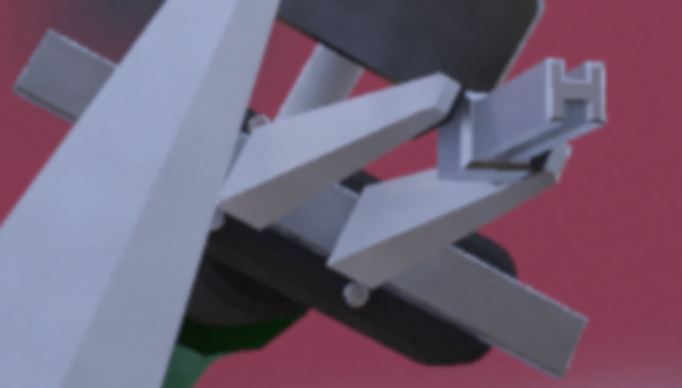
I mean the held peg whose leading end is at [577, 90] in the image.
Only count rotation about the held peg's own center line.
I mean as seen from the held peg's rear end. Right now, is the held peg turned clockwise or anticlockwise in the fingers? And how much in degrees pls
25° clockwise
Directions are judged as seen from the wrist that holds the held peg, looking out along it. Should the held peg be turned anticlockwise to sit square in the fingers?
yes
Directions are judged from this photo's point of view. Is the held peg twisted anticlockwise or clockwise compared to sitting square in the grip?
anticlockwise
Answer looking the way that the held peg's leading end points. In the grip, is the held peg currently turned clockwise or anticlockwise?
clockwise
